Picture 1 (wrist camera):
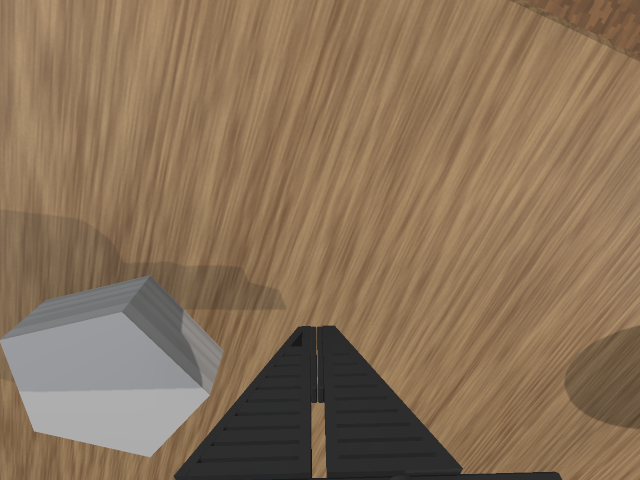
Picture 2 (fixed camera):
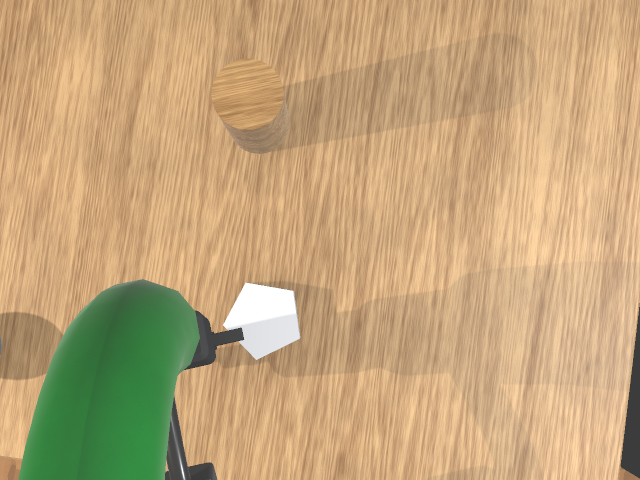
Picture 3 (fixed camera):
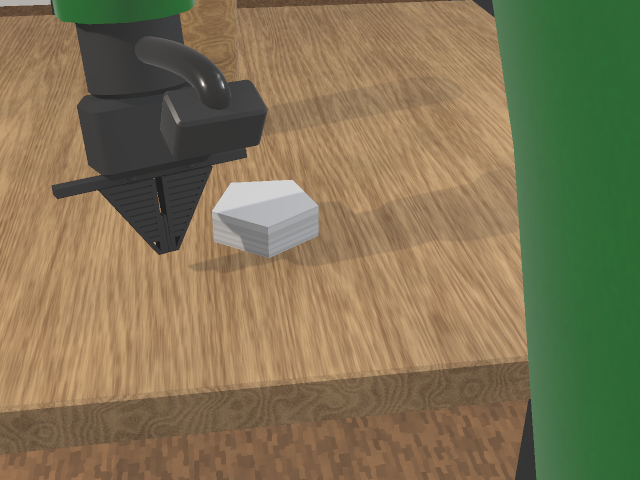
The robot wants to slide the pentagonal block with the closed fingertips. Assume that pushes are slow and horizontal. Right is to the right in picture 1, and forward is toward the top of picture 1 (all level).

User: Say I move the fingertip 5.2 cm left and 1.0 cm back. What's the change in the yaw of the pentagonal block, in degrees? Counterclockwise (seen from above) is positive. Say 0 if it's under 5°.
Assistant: 0

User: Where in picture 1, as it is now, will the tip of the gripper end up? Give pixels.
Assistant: [169, 358]
